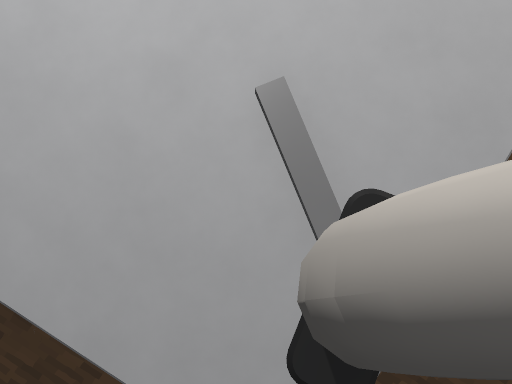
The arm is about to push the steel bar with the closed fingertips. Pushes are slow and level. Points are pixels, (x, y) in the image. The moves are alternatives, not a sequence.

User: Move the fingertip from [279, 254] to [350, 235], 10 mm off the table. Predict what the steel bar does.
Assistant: It slides, and turns counterclockwise by about 20° (seen from above).

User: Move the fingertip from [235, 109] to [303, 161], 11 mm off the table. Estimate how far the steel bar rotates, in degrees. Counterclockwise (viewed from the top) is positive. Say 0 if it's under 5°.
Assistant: -14

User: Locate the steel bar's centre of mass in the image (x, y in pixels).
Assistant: [301, 160]

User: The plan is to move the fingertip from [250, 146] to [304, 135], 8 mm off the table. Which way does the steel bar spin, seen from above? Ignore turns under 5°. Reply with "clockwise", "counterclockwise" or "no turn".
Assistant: clockwise

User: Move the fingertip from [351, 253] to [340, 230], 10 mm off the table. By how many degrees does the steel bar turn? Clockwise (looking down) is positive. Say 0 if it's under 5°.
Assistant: 0

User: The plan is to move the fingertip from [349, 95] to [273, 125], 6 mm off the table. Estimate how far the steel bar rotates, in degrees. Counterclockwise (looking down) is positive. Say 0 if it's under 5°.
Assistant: 23

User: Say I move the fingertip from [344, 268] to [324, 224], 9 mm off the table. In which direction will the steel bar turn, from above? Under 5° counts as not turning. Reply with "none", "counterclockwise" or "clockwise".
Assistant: none

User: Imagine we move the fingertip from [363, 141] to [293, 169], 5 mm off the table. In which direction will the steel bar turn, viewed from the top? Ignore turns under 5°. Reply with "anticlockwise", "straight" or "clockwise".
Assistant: clockwise

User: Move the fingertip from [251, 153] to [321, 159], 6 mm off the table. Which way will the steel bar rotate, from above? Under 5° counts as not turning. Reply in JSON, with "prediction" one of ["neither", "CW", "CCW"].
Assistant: {"prediction": "CW"}

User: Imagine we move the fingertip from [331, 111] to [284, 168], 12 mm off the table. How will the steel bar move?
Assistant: It slides, and turns counterclockwise by about 25° (seen from above).

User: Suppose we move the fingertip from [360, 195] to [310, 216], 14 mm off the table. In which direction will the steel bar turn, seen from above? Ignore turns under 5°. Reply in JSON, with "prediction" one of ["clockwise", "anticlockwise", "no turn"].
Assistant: {"prediction": "clockwise"}

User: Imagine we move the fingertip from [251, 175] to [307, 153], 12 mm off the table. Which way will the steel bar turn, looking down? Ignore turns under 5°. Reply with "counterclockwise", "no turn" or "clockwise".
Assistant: clockwise
